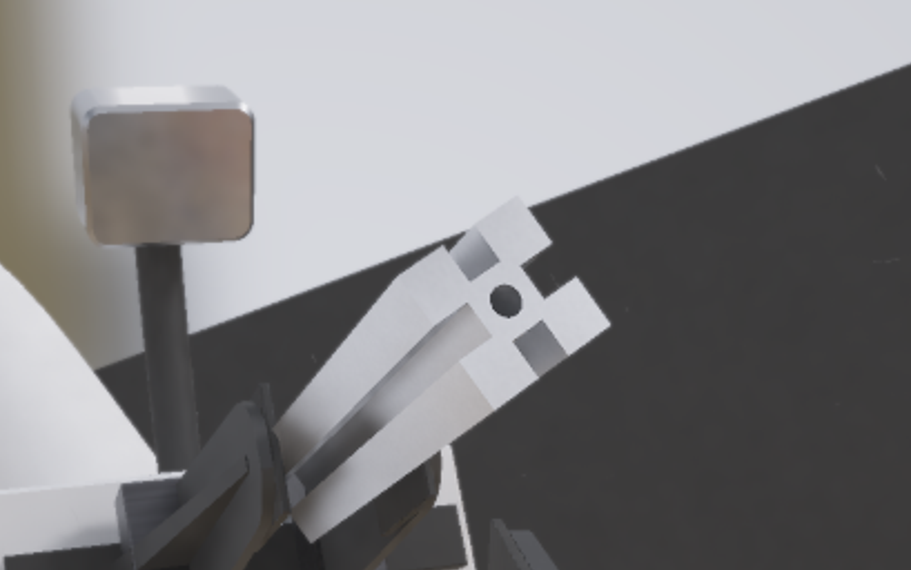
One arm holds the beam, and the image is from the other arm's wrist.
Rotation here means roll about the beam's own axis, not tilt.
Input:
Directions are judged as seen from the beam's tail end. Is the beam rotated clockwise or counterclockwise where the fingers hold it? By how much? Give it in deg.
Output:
Clockwise, 28.3°
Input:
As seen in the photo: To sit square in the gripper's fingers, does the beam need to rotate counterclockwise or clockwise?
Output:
Clockwise
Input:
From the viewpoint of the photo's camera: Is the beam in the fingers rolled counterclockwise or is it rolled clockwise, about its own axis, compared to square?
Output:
Counterclockwise
